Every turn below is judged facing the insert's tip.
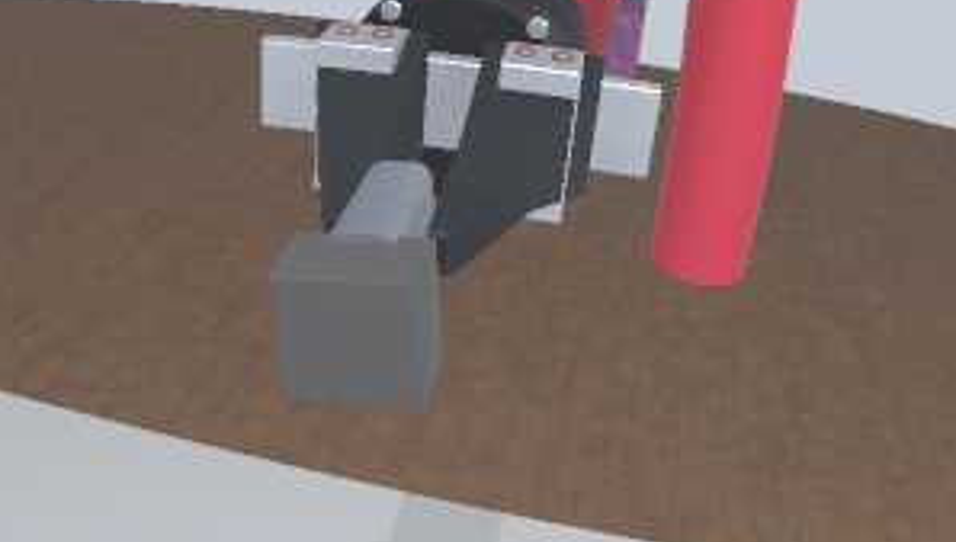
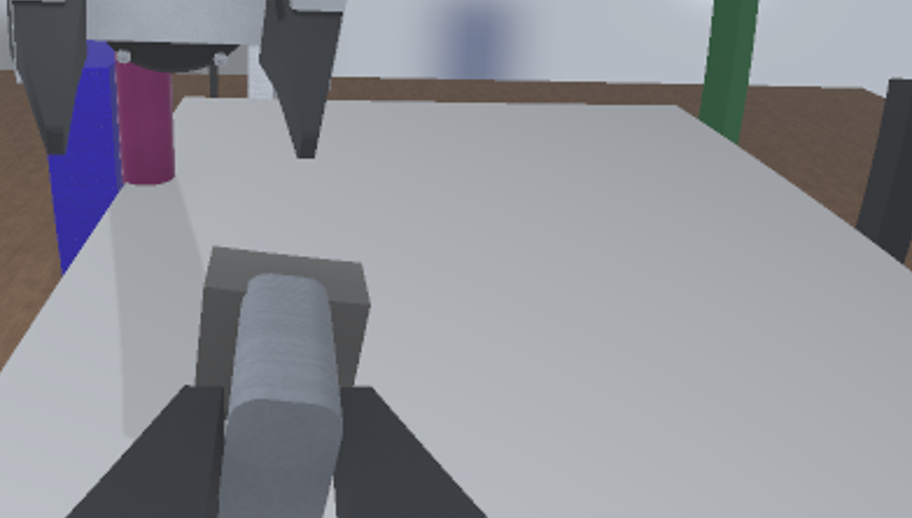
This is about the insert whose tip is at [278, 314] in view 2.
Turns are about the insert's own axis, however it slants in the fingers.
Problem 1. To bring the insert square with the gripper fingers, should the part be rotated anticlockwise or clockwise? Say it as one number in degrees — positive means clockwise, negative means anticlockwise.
7
